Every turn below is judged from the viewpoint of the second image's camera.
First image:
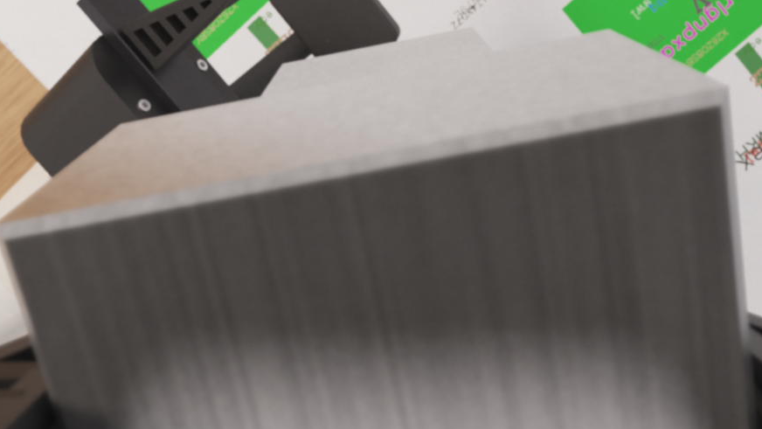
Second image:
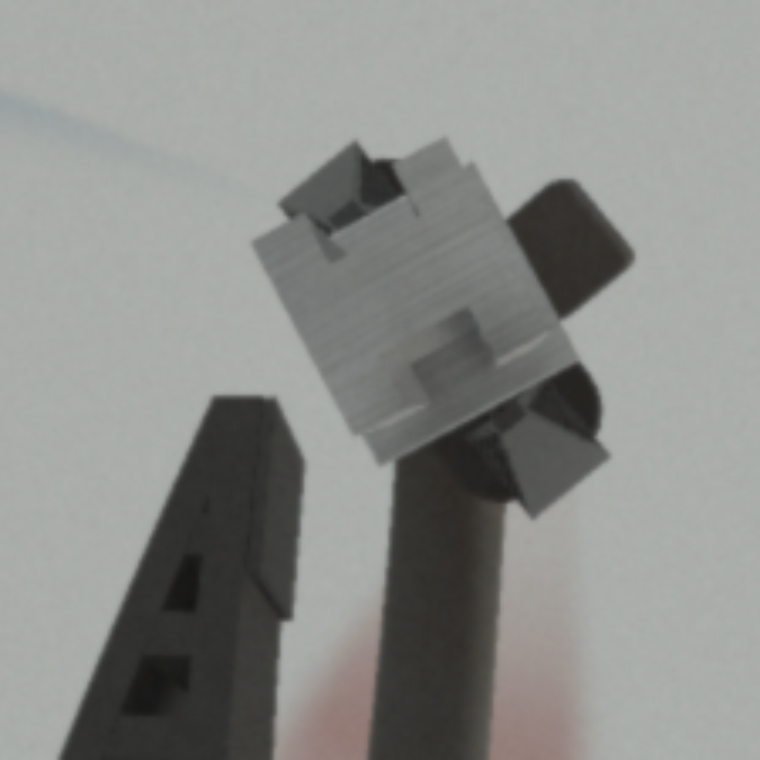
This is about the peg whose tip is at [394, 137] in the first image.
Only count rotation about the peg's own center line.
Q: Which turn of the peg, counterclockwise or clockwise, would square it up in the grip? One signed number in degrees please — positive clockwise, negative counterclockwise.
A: -11

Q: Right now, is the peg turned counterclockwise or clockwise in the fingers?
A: Clockwise
